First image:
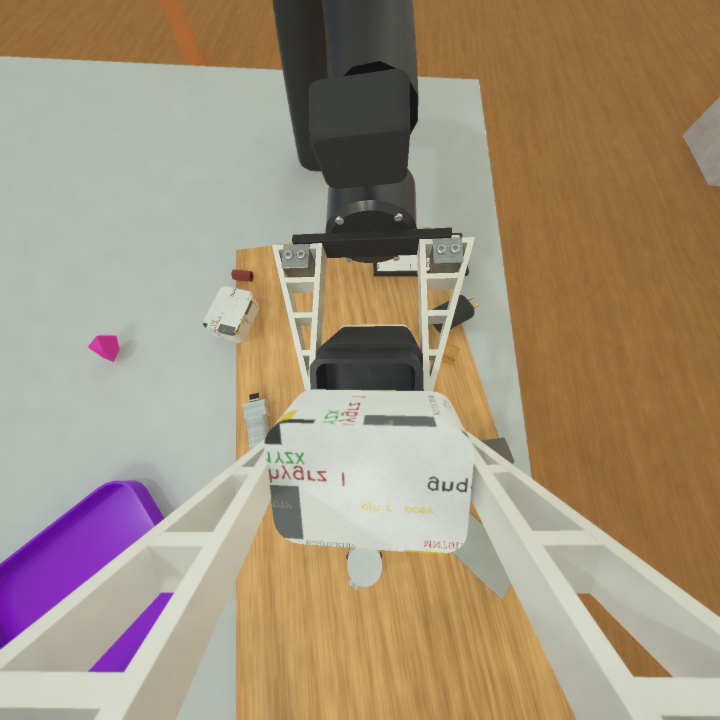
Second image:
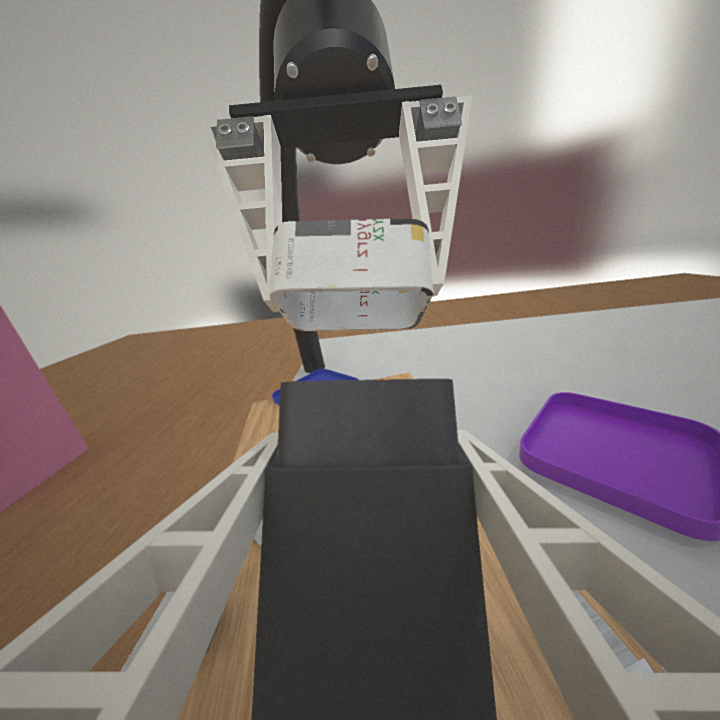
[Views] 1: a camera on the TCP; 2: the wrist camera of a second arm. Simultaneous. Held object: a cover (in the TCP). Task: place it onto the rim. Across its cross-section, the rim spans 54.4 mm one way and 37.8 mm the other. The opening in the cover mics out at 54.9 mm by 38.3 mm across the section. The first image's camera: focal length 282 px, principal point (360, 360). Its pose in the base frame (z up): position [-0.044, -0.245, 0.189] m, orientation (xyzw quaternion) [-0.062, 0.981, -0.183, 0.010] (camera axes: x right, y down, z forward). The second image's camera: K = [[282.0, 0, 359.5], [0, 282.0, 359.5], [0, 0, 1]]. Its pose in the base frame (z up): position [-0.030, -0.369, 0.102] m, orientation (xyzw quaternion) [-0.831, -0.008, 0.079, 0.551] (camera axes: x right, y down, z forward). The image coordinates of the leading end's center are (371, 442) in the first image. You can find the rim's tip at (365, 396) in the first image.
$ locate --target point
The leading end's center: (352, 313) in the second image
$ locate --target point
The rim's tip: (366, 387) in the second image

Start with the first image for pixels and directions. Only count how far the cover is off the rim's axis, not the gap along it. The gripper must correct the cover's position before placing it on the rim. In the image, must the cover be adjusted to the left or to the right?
To the left

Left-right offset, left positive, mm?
-5.8 mm

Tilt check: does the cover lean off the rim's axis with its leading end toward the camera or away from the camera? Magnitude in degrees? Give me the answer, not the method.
0.7° toward

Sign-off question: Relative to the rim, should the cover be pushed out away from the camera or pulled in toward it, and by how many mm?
In toward the camera, 5.6 mm

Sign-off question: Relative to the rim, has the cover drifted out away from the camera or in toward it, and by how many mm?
Out away from the camera, 5.6 mm

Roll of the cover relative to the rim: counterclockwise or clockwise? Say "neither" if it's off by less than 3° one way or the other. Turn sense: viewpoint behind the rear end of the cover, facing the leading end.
neither
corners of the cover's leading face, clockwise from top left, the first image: (292, 388), (454, 391), (447, 493), (301, 485)
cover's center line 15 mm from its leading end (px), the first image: (368, 466)
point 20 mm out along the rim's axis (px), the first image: (361, 413)
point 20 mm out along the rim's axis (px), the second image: (365, 335)
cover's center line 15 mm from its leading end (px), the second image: (352, 280)
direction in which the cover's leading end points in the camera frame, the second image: [0.01, 0.97, -0.23]
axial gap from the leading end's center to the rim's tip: 31.8 mm
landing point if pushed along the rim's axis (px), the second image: (353, 390)
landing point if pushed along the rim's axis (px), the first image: (375, 408)
